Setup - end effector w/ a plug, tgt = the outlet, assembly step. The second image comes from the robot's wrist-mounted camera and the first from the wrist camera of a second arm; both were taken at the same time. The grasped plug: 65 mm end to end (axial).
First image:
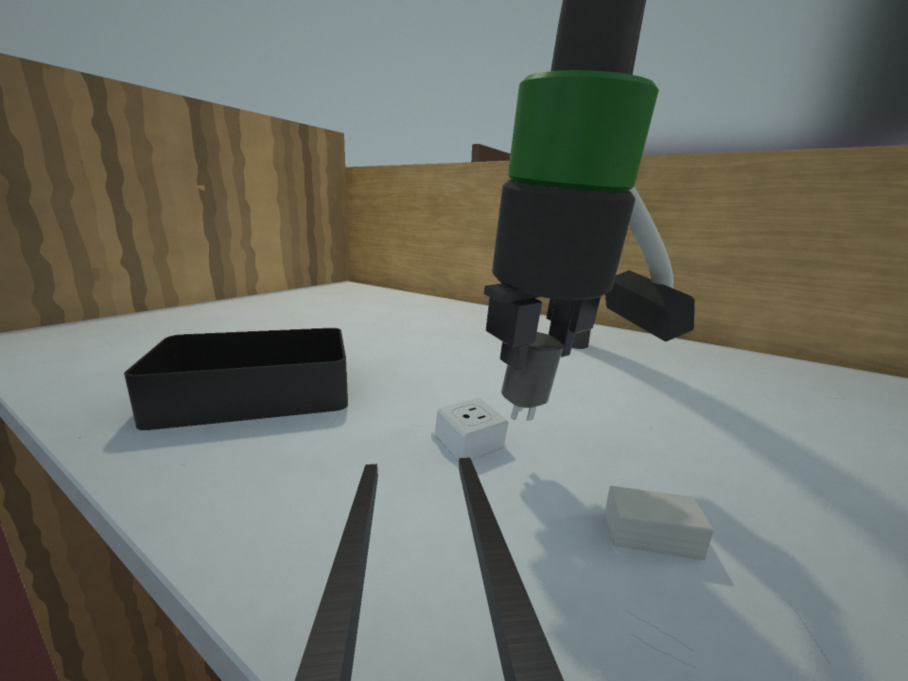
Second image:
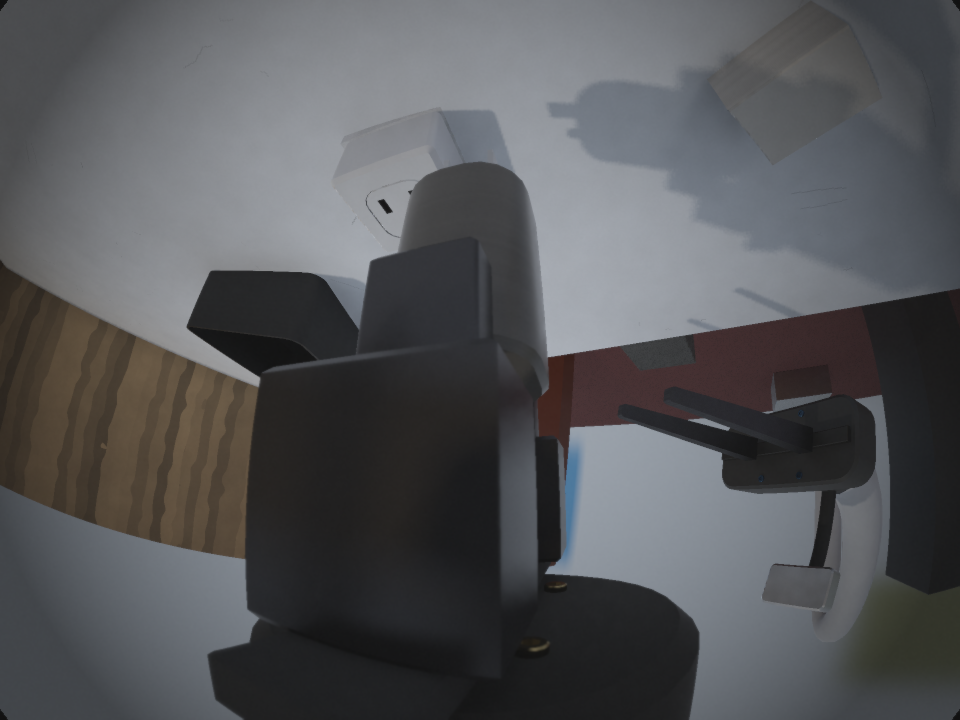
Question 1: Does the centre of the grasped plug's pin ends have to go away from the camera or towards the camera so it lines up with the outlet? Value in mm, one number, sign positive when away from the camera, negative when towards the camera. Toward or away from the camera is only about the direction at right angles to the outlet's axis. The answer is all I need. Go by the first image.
10.9
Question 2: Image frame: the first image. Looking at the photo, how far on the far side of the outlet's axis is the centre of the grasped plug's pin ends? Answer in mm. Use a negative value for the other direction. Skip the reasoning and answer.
-10.9
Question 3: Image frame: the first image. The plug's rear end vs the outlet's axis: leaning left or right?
Right
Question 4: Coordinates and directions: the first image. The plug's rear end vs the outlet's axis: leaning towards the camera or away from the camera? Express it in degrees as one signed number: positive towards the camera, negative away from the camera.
-1.8
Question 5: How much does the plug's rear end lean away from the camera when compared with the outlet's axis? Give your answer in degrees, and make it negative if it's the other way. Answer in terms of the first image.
1.8
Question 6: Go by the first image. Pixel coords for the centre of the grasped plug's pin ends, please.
[519, 417]
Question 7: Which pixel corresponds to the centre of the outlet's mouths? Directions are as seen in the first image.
[472, 414]
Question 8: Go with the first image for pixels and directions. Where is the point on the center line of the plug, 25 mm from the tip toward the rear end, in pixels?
[526, 388]
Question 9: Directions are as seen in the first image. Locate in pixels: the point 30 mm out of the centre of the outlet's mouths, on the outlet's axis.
[477, 383]
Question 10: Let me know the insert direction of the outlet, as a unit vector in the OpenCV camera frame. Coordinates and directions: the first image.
[-0.11, 0.91, 0.41]
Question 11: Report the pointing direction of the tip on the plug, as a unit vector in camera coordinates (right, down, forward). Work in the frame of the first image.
[-0.15, 0.91, 0.38]
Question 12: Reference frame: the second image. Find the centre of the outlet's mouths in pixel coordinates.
[406, 211]
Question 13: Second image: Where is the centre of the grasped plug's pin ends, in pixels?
[476, 175]
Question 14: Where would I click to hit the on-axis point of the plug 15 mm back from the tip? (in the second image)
[475, 208]
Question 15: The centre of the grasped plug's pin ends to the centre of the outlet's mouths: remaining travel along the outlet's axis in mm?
14.1 mm
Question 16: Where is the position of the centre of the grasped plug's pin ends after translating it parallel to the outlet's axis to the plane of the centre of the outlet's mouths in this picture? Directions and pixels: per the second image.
[477, 149]
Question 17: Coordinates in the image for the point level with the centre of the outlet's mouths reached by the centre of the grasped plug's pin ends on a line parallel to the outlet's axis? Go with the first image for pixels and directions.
[515, 431]
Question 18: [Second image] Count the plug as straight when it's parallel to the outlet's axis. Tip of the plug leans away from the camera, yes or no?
Yes
